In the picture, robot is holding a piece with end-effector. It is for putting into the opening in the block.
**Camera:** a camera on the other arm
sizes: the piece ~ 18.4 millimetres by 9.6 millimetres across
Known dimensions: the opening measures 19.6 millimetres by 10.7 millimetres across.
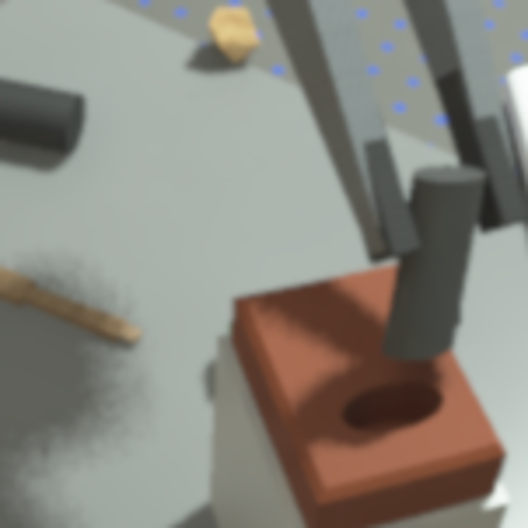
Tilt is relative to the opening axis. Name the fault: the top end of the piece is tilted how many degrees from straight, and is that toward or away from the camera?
30 degrees away from the camera
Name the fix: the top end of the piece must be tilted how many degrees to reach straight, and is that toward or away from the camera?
30 degrees toward the camera
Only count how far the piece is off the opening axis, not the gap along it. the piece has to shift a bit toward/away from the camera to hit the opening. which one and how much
toward, 5.8 mm
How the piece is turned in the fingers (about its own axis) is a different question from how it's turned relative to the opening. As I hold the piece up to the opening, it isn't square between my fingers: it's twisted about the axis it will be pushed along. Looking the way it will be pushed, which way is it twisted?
Counterclockwise
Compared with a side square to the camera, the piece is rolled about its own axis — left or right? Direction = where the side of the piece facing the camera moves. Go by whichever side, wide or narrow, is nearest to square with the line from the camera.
left
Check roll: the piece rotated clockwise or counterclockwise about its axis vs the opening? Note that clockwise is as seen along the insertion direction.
counterclockwise
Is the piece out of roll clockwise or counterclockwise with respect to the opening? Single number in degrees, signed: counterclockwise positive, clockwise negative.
29
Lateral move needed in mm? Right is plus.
-2.3 mm
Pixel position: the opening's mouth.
(393, 406)
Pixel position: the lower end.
(418, 347)
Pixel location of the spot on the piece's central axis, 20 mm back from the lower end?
(437, 241)
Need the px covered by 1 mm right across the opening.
5.5
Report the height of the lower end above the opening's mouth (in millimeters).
11.0
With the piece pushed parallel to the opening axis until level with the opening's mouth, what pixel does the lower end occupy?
(410, 385)
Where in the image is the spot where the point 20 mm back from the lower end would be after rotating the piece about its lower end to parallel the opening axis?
(433, 271)
